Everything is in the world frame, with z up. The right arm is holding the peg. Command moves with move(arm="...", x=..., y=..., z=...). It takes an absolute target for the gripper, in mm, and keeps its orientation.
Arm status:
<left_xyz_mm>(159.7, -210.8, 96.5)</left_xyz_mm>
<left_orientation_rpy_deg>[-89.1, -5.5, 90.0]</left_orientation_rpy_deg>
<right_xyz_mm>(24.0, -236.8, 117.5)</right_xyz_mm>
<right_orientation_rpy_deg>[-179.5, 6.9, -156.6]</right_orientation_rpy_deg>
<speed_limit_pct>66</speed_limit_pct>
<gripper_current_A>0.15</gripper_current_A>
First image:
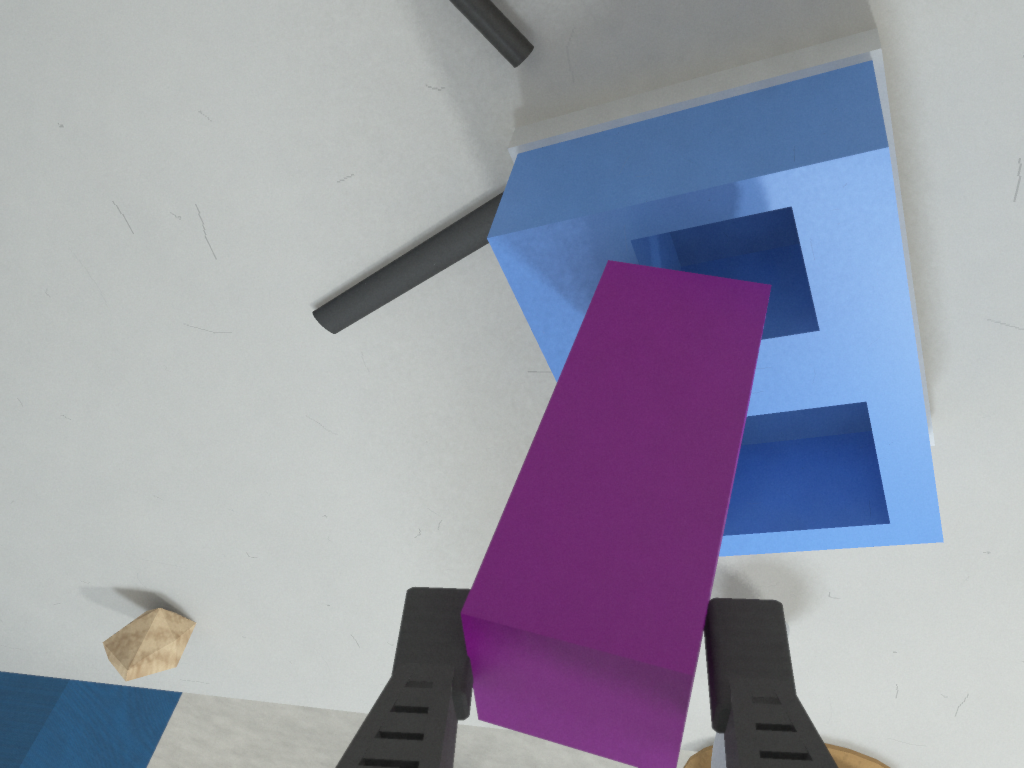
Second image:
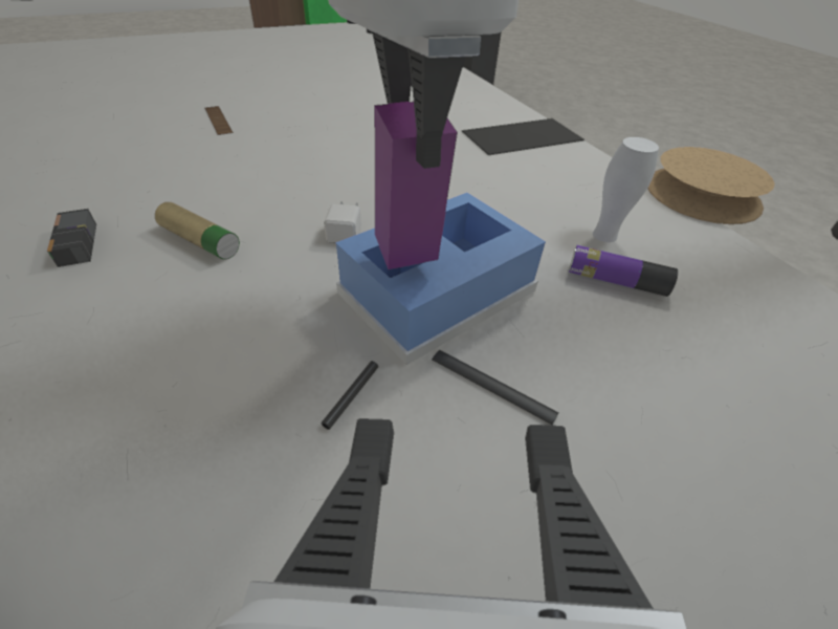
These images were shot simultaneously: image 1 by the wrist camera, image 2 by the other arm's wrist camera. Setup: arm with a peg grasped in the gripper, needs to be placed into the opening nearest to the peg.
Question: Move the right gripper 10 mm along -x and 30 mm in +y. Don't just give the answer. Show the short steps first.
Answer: Now at (24.0, -236.8, 117.5)
Move by (-10.0, 30.0, 0.0)
x: 24.0 - 10.0 = 14.0
y: -236.8 + 30.0 = -206.8
z: 117.5 + 0.0 = 117.5
Answer: move(arm="right", x=14.0, y=-206.8, z=117.5)
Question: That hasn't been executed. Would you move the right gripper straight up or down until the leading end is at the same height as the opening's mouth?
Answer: move(arm="right", x=24.0, y=-236.8, z=105.9)
